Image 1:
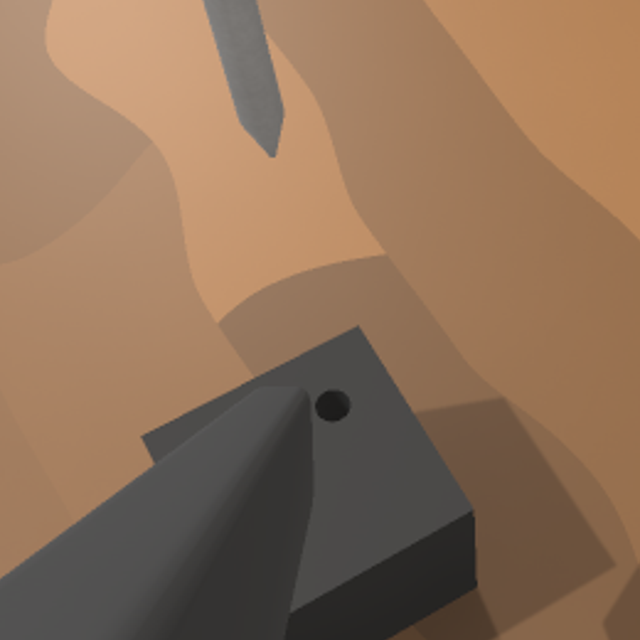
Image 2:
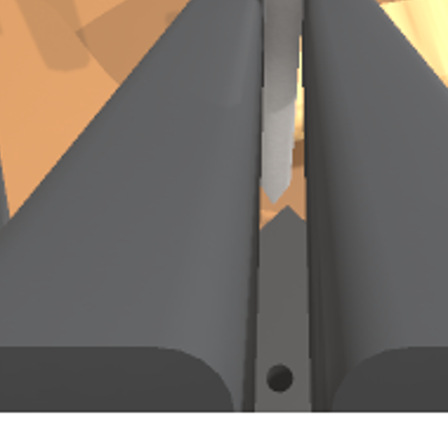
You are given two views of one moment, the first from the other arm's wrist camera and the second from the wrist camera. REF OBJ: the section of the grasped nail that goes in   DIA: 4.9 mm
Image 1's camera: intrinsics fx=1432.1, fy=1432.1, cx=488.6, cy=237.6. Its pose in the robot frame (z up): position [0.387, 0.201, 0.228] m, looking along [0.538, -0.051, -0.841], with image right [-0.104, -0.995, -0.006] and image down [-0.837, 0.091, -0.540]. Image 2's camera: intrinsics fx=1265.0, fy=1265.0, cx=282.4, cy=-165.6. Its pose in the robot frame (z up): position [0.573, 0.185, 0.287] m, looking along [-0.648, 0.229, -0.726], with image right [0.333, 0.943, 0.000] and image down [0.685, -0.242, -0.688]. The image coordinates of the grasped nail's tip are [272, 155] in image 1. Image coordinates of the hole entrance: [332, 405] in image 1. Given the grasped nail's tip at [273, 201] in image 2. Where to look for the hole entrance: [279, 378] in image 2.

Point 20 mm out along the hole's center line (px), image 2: [279, 337]
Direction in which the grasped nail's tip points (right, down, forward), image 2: [-0.03, 0.69, 0.72]

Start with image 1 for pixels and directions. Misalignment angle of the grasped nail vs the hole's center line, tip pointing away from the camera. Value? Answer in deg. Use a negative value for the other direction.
-1

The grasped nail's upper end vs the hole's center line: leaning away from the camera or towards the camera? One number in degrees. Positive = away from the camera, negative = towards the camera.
+1
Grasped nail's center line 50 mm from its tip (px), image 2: [283, 17]
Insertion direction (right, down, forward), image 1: [0.01, 0.54, 0.84]
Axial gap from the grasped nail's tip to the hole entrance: 67.7 mm
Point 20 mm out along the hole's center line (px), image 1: [318, 341]

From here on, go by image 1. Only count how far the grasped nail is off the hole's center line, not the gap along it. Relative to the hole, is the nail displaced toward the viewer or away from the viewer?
Toward the viewer

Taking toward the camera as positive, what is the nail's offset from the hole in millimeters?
2.7 mm
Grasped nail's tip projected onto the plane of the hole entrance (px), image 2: [275, 364]

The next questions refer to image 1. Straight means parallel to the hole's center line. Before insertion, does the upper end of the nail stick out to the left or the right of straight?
left

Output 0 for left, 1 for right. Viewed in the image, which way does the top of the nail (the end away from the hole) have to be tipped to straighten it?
1
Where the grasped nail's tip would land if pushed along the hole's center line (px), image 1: [333, 422]
